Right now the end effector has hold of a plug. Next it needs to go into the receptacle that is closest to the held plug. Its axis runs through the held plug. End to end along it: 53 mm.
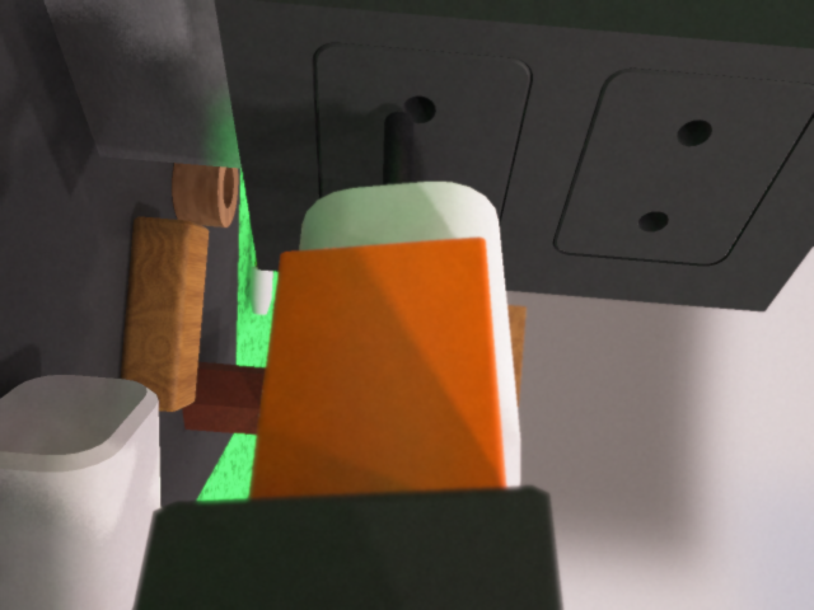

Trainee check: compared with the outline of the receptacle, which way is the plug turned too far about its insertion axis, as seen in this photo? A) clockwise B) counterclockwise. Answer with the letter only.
B
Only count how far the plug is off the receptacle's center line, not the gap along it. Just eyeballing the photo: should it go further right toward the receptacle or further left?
It should go further right.
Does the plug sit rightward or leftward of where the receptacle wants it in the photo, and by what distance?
Leftward, 1.2 mm
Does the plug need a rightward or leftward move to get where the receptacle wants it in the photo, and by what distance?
Rightward, 1.2 mm
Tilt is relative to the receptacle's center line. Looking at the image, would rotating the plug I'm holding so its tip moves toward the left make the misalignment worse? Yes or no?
Yes
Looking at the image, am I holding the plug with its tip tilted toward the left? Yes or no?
Yes
